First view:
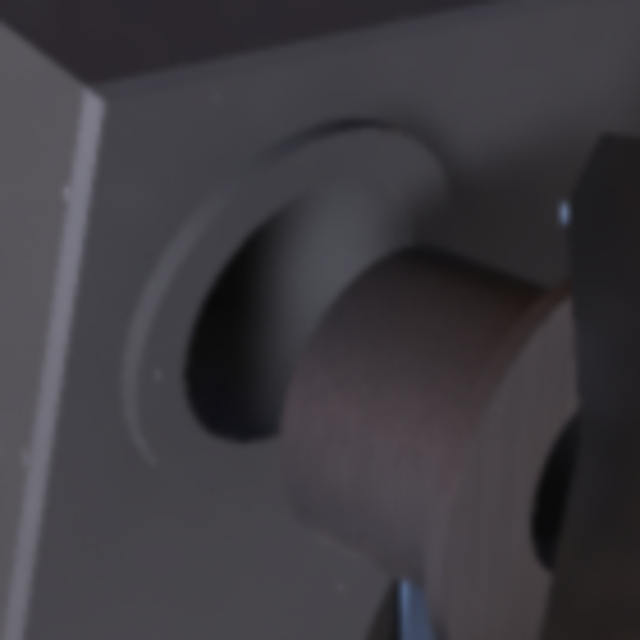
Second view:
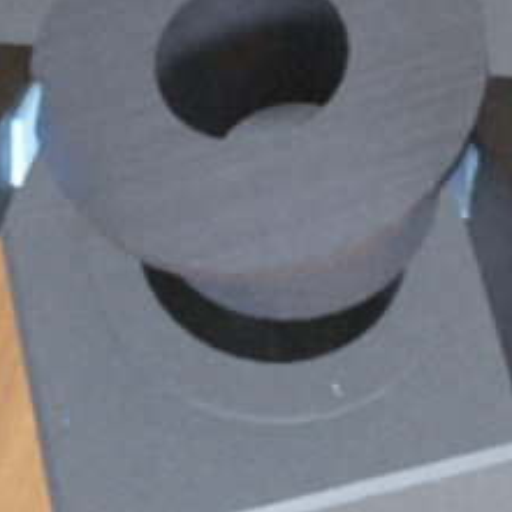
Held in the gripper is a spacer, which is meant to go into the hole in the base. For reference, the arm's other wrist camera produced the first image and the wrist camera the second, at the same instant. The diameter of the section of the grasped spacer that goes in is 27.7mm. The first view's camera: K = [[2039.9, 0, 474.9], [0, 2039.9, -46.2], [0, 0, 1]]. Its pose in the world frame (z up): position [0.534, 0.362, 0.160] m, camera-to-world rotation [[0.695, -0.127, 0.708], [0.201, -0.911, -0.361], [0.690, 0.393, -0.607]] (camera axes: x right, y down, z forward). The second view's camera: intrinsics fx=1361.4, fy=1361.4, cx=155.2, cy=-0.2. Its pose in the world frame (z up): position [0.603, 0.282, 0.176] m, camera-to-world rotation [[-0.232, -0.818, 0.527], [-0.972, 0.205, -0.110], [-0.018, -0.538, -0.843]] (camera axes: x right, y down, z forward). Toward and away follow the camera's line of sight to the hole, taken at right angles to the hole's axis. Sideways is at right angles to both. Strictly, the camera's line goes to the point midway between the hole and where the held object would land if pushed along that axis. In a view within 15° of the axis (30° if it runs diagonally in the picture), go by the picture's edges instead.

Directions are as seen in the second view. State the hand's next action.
Swing the spacer's tail end 12.2° right, pivoting on its leading end. Shift the spacer 1.1 mm left. Then slide it straight in.
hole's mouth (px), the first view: (304, 312)
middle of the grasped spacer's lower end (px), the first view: (388, 393)
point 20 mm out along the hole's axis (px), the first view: (450, 426)
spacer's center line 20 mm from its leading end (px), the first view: (566, 472)
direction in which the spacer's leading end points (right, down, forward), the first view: [-0.77, -0.20, 0.61]
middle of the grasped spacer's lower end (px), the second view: (291, 177)
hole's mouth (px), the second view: (272, 228)
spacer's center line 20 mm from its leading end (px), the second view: (255, 70)
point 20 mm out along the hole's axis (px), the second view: (284, 140)
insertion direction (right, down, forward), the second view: [0.02, 0.54, 0.84]
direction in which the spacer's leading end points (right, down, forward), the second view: [0.23, 0.55, 0.80]
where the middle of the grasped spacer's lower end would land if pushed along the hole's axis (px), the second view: (283, 231)
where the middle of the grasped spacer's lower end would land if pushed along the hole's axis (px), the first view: (298, 322)
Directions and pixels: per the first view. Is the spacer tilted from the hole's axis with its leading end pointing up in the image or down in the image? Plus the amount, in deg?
down, 11.5°
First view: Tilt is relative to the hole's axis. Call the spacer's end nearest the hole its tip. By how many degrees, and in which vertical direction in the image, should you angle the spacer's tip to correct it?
11.5° up
